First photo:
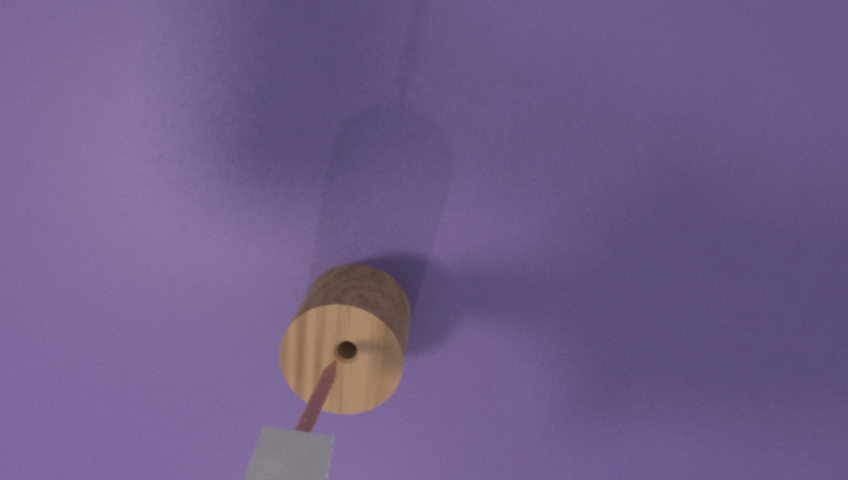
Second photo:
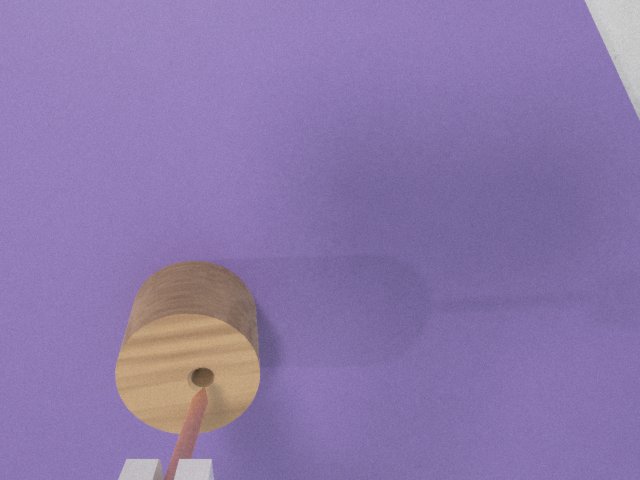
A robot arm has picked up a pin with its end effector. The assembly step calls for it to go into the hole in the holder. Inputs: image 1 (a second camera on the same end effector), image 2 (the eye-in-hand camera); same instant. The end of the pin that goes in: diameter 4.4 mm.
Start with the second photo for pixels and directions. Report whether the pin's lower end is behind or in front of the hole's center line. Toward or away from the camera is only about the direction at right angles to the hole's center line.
in front
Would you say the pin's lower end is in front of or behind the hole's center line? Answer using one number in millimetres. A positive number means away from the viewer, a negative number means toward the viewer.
-2.4
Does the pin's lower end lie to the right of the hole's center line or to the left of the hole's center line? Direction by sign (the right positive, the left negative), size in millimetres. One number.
0.5
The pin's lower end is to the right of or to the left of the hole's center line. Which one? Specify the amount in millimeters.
0.5 mm right
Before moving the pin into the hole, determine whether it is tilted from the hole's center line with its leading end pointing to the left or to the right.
right
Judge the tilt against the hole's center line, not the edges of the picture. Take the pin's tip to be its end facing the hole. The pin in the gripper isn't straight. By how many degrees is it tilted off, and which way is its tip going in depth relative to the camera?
3°, tip away from the camera
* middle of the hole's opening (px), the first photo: (346, 351)
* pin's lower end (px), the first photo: (335, 360)
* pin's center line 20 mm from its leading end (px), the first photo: (315, 403)
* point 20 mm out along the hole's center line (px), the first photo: (334, 386)
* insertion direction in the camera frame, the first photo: [0.05, -0.33, 0.94]
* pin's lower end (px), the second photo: (204, 388)
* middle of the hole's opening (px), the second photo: (202, 379)
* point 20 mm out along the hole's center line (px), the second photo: (199, 424)
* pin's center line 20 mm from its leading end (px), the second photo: (190, 430)
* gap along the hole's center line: 7.6 mm
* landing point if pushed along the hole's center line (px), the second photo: (205, 372)
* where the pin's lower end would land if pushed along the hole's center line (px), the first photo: (340, 348)
